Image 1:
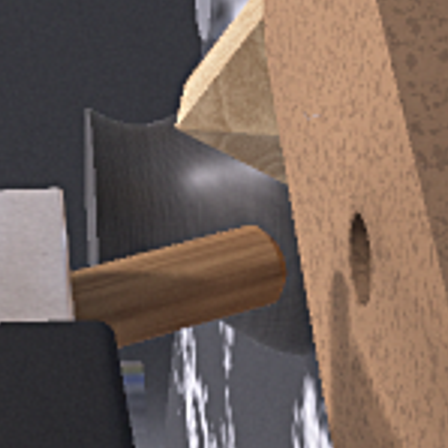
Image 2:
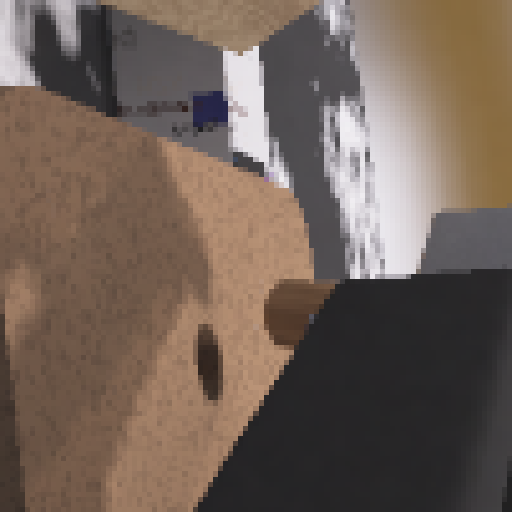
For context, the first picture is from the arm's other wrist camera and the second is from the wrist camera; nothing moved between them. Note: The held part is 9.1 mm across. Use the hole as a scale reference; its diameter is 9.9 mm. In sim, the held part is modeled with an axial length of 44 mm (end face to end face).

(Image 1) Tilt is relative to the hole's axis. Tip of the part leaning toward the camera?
No

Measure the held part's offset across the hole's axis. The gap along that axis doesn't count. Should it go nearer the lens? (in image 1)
Yes

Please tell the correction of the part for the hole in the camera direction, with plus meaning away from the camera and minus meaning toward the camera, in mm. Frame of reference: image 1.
-6.5 mm

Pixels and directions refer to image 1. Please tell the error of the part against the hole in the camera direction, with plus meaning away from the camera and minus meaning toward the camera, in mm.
+6.5 mm

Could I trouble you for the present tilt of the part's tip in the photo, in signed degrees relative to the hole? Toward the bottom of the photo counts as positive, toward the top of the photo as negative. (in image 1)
-12°
